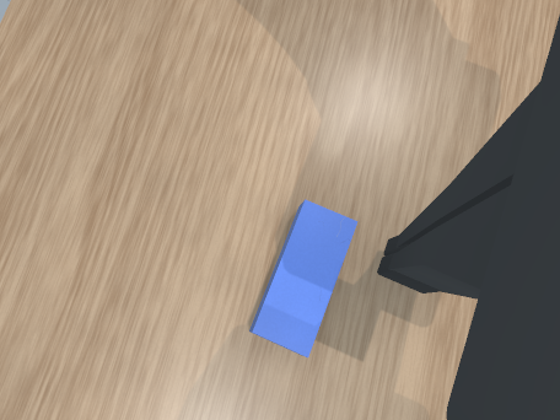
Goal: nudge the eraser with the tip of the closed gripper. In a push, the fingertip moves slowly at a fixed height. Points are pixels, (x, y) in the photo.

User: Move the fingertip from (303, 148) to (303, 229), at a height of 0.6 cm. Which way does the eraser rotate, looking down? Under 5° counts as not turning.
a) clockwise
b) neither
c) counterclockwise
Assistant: b
